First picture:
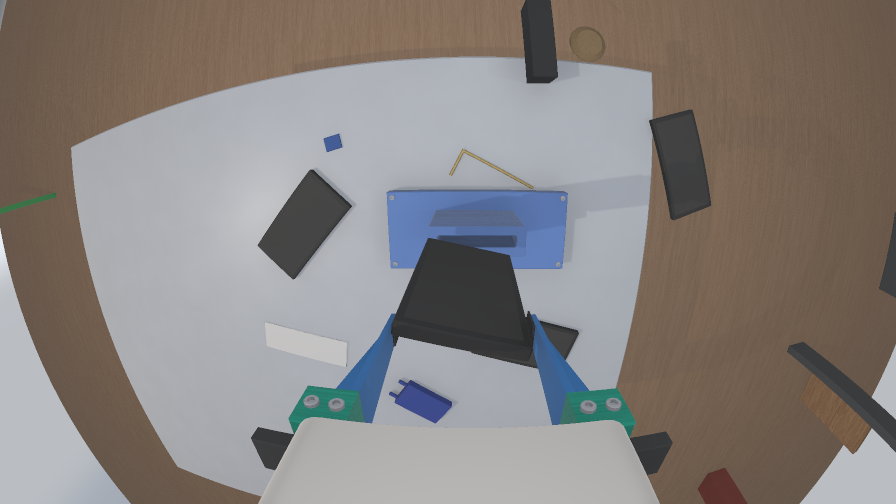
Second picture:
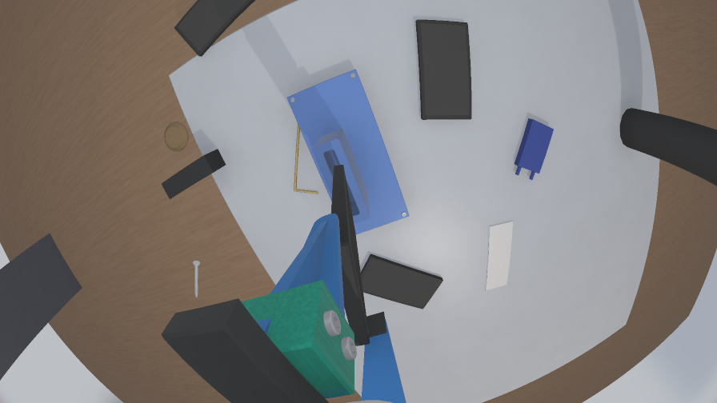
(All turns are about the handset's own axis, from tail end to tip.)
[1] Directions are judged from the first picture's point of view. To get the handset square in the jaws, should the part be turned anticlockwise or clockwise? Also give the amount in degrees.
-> anticlockwise, 12 degrees
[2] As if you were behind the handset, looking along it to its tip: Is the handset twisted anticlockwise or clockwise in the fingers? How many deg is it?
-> clockwise, 12 degrees
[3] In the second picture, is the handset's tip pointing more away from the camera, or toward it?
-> away
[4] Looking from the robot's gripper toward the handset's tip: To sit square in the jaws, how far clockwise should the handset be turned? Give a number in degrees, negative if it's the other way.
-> -12
